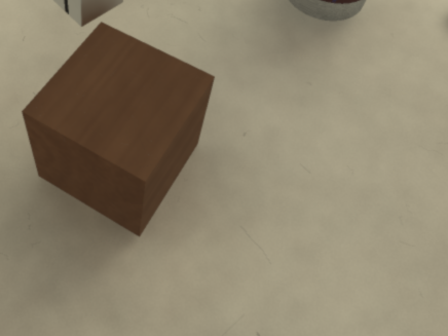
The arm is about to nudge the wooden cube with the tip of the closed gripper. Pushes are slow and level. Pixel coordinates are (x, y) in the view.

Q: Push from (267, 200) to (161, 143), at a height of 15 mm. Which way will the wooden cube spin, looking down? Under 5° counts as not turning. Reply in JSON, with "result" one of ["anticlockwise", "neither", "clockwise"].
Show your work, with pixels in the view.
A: In the view, it goes mostly left.
The center of mass is at (120, 129). Projected to the push's height, it's at (120, 145).
The push's line passes above the center of mass.
Pushing left, above the center of mass, turns it counterclockwise.
Answer: {"result": "anticlockwise"}
